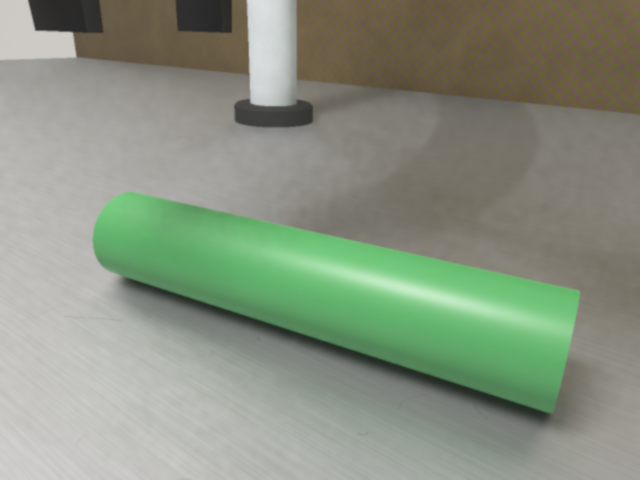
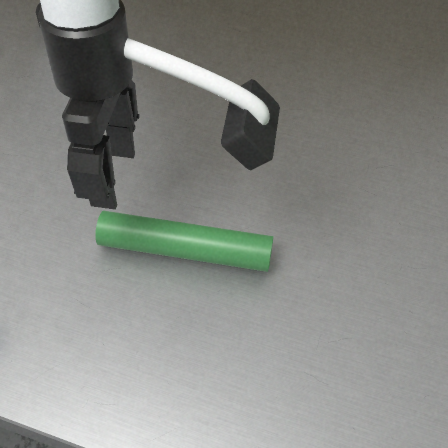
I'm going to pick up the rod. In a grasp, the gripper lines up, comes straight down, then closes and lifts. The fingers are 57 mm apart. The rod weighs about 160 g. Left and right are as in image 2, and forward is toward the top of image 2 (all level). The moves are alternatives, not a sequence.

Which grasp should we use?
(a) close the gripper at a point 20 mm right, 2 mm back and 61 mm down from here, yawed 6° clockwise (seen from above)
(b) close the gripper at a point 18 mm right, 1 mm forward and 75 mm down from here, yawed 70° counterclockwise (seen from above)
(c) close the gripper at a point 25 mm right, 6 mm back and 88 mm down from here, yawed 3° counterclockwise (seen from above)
(c)

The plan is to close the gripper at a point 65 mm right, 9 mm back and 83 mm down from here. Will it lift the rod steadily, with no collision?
Yes

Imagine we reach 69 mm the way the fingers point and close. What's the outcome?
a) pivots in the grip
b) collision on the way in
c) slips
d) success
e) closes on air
c

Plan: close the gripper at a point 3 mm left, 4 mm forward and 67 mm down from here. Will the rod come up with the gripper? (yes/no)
no

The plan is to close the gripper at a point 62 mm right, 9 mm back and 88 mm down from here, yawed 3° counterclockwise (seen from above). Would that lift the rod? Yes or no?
Yes

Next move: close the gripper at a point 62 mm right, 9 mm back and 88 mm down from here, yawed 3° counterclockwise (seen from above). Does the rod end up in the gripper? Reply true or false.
true

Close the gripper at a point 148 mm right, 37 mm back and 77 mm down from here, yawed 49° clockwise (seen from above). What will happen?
A finger catches its edge, and pushes it aside.

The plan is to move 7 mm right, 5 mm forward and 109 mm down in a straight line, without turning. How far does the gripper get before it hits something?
About 100 mm

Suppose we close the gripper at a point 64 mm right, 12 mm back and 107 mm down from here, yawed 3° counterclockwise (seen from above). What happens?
A finger hits the table on the way in.

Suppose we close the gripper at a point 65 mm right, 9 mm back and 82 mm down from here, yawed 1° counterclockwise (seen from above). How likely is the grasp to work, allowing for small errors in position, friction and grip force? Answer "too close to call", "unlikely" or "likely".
likely
